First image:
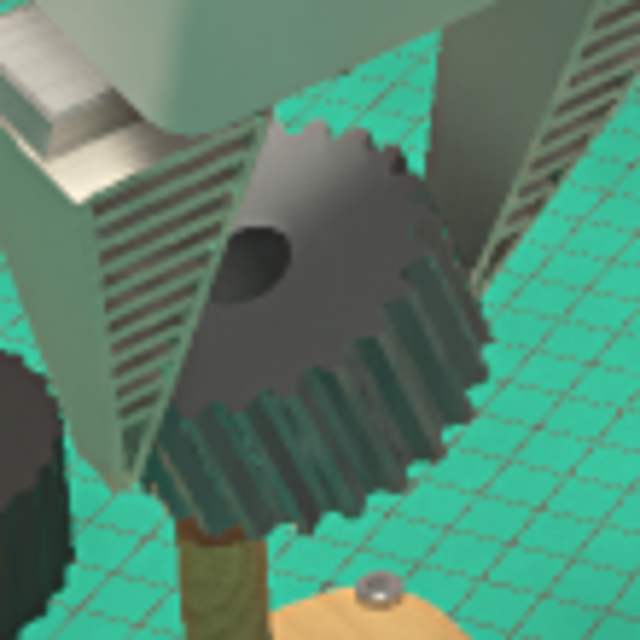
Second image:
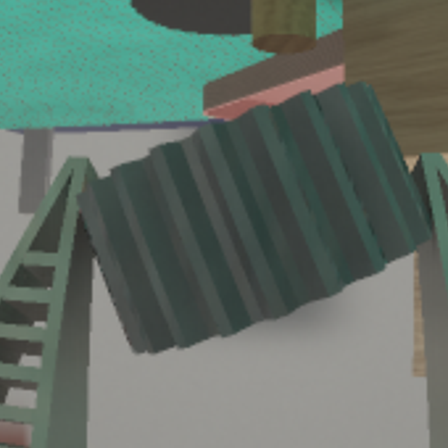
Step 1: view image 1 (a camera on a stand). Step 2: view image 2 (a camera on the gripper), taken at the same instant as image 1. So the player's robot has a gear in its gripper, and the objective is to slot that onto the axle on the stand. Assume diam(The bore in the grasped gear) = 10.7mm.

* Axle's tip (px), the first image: (219, 521)
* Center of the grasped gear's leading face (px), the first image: (309, 388)
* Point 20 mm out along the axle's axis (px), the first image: (208, 364)
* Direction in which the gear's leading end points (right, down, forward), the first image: [0.31, 0.65, 0.69]
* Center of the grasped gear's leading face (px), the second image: (226, 150)
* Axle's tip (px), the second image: (283, 44)
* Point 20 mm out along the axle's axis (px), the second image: (283, 180)
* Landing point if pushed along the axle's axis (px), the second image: (229, 27)
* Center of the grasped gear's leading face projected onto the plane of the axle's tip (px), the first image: (316, 520)
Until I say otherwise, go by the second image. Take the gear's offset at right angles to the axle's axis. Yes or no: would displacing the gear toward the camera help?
No
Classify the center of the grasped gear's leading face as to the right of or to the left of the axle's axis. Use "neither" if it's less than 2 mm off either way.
Left
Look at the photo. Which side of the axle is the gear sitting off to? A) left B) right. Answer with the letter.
A
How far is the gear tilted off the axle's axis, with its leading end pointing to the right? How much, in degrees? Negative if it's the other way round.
-23
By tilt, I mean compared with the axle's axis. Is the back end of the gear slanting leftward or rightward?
It slants rightward.
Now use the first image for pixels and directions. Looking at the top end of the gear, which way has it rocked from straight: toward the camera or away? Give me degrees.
Toward the camera, 14°
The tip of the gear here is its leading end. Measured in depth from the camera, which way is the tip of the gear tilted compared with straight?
Away from the camera
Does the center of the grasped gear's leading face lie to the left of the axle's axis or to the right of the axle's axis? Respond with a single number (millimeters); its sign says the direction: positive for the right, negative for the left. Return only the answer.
10.4
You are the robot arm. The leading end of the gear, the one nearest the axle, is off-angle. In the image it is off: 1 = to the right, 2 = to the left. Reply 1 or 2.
1
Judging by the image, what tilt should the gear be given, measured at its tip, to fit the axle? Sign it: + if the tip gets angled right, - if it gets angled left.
-18°
